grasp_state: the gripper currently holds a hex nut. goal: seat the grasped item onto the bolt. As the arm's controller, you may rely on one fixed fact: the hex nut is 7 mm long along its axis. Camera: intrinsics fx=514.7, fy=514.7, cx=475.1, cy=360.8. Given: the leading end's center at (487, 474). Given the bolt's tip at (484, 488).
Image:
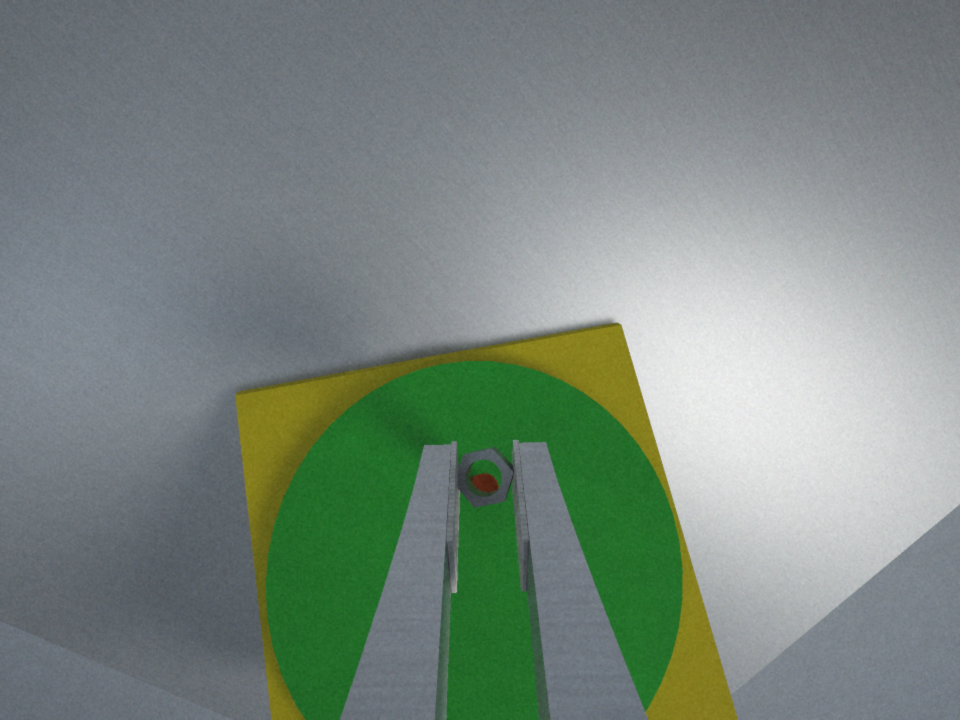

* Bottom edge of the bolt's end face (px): (484, 503)
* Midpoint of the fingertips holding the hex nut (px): (485, 465)
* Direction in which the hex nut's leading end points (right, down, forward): [0.16, 0.08, 0.98]
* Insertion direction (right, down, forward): [-0.11, 0.25, 0.96]
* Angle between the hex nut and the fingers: 38 degrees
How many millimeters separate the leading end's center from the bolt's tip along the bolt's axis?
Hard to tell when looking along the axis: roughly 0 to 13 mm. A look from the side would help.
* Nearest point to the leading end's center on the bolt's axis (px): (488, 487)
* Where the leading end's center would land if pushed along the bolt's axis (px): (483, 475)
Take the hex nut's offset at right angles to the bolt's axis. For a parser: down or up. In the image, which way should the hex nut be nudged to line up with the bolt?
down
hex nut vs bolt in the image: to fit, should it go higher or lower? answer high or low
low
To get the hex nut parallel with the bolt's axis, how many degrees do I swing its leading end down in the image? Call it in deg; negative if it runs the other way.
10
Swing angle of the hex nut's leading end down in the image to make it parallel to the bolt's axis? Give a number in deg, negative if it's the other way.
10
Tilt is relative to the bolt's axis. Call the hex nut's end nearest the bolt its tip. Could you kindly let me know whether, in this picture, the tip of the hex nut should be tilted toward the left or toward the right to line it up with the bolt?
The tip should be tilted toward the left.
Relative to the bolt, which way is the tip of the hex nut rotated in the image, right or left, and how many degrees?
Right, 15 degrees
